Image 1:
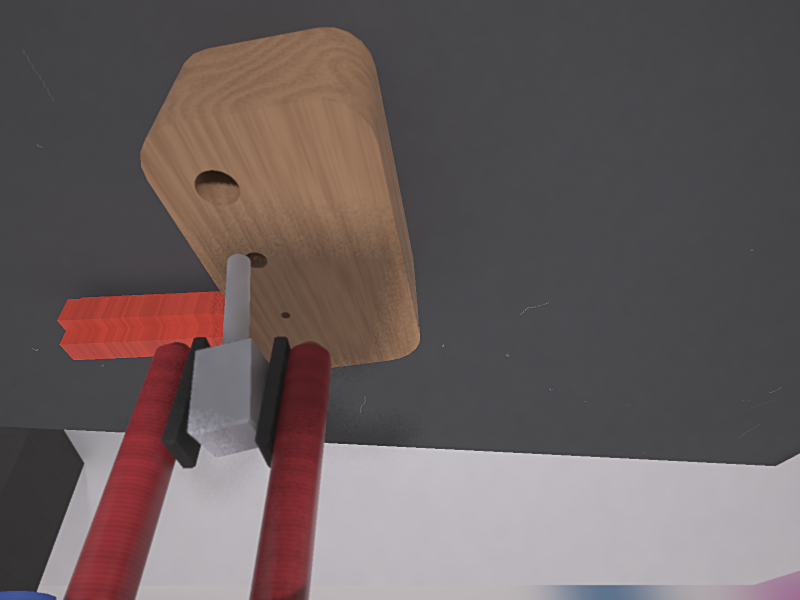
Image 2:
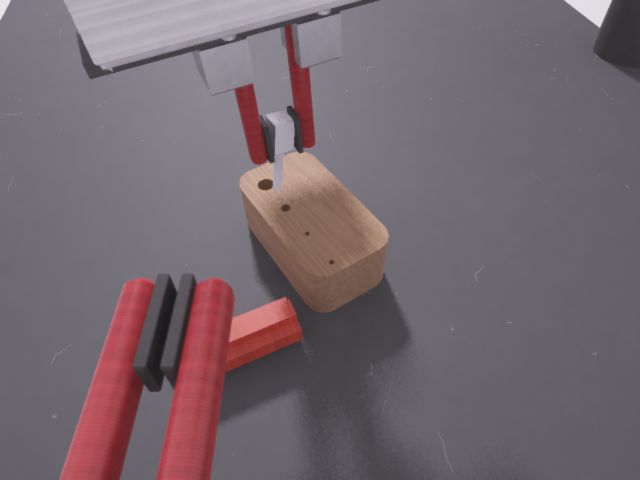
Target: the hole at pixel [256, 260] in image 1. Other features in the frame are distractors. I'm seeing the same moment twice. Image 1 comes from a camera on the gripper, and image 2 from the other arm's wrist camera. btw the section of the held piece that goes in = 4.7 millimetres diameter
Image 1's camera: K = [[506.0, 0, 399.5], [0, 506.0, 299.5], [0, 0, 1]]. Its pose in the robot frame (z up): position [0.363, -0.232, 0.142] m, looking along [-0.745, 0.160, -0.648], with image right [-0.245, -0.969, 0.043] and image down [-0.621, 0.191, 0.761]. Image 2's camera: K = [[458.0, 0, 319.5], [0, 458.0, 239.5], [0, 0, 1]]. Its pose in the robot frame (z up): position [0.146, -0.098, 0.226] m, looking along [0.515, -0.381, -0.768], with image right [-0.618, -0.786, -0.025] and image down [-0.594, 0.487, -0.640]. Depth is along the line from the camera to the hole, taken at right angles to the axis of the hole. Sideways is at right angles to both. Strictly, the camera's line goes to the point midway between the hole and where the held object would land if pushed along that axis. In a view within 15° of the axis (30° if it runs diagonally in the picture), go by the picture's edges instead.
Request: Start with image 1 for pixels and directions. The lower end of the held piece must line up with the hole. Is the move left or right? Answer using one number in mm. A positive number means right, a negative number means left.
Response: 3.5

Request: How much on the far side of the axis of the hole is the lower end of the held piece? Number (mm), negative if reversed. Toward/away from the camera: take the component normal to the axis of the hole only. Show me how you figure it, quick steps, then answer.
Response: Image 1: tip at (239, 262), hole at (256, 260)
Image 2: tip at (277, 187), hole at (285, 207)
Let g be the gap along the axis, d the offset away from image 1's camera, and s the offset to the right in image 1
s ≈ -3.5 mm
In image 1 it looks 1.1 mm out along the axis: 0.72 g + 0.69 d + 0.01 s = 1.1
In image 2 it looks 10.8 mm out along the axis: 0.7 g - 0.72 d - 0.05 s = 10.8
Solving: g = 8.1 mm, d = -6.8 mm
Answer: -6.8

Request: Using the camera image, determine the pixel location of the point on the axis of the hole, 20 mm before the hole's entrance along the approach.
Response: (242, 328)

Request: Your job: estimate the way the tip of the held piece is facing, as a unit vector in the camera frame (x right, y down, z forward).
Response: [-0.17, -0.75, 0.64]

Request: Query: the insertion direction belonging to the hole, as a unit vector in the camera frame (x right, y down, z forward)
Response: [-0.04, -0.76, 0.65]

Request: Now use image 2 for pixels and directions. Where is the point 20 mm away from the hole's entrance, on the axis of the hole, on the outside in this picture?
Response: (282, 179)

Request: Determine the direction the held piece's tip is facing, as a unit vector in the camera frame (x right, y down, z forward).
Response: [-0.10, 0.68, 0.73]

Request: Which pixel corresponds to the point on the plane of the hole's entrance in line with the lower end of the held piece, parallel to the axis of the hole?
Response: (278, 198)

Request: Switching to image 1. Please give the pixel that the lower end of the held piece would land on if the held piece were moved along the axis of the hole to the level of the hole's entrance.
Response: (244, 236)
